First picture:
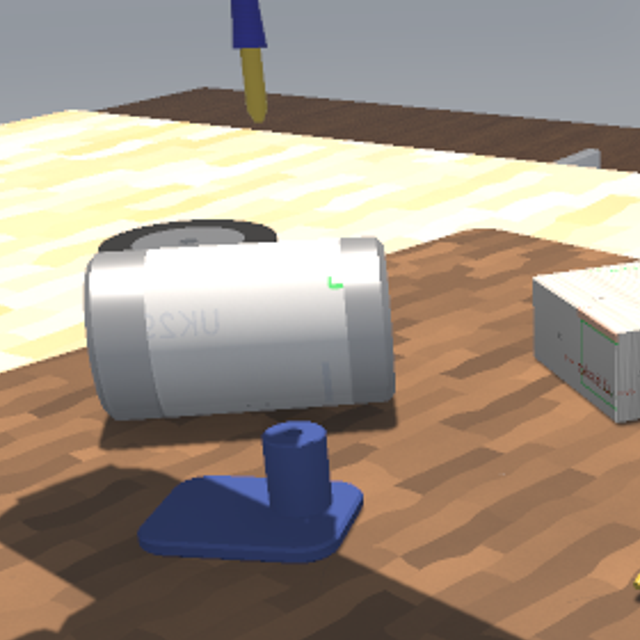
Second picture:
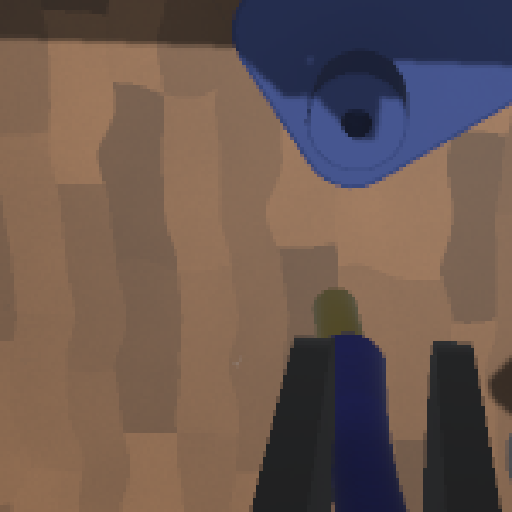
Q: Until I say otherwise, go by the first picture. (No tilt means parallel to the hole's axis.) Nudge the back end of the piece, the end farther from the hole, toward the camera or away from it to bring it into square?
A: Toward the camera
